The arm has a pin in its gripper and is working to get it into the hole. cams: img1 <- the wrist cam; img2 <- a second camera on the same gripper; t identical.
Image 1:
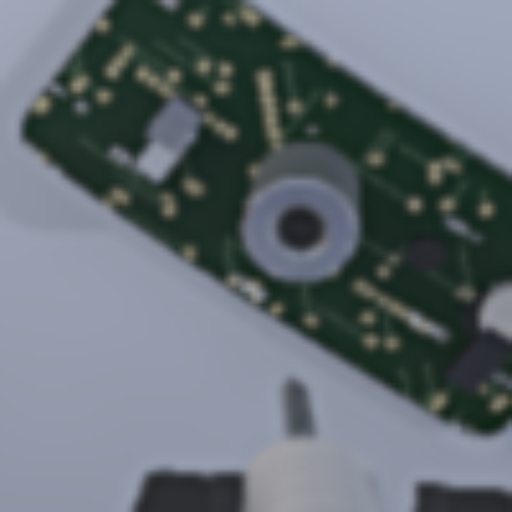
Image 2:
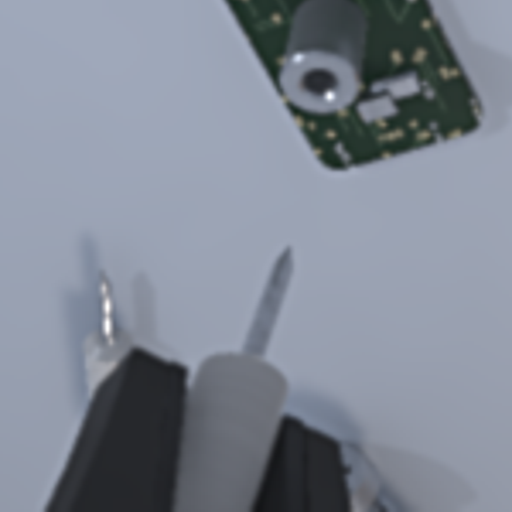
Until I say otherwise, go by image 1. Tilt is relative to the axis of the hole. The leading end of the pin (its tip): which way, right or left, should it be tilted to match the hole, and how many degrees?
Right, 6°
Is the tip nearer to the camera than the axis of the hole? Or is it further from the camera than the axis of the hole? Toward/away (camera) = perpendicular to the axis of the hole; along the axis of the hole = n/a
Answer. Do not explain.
Further
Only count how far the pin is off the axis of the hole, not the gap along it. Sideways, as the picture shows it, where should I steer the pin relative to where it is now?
Further left
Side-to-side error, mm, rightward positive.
1.0 mm
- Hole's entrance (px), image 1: (300,230)
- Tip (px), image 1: (290,377)
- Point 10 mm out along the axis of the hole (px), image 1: (295,260)
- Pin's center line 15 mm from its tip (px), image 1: (301,451)
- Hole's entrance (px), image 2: (319,84)
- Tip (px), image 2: (289,247)
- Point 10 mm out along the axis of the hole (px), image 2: (311,127)
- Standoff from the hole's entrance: 36.0 mm
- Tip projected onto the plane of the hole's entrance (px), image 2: (322,72)
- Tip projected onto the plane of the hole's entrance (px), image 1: (307,249)
